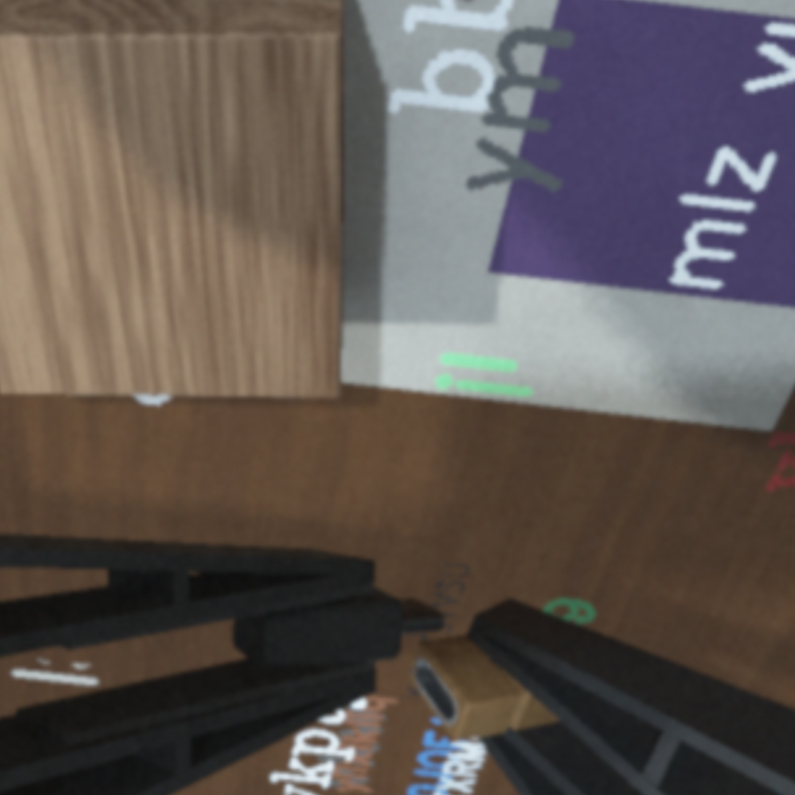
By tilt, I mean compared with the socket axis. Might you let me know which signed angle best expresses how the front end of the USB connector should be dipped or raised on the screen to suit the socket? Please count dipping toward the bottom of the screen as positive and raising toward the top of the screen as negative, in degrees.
-2°
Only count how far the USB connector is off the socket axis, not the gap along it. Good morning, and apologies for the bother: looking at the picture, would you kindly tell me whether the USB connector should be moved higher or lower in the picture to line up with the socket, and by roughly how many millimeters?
Lower, by 9 mm
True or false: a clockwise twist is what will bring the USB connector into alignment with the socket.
True
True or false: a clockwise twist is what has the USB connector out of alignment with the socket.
False
